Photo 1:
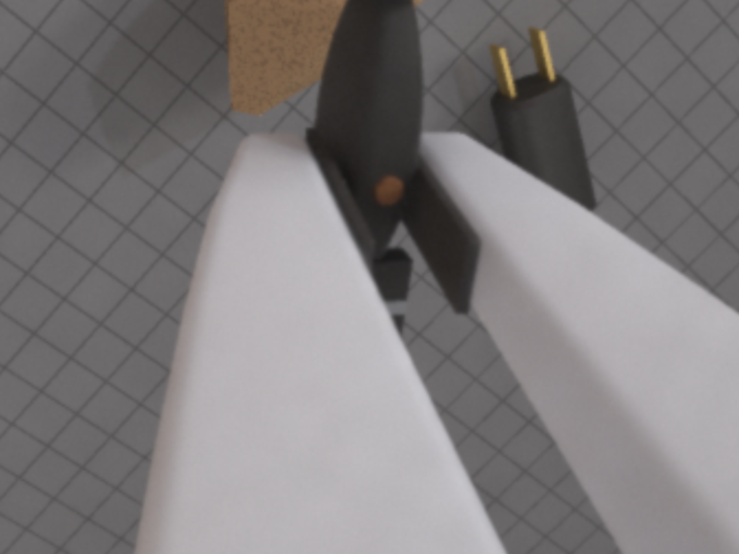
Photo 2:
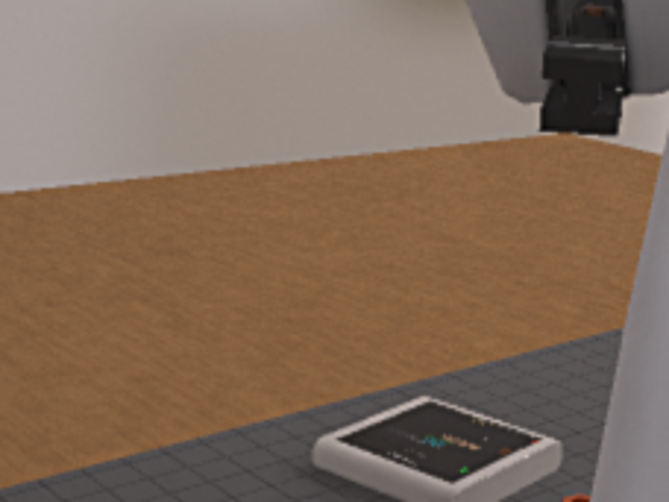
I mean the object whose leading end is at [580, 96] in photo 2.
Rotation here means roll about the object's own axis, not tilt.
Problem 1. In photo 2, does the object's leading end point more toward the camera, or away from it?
toward

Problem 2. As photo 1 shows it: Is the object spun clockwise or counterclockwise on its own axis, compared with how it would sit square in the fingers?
counterclockwise

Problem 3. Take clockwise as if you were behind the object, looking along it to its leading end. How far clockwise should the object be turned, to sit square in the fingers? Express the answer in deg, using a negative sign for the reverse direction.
8.1
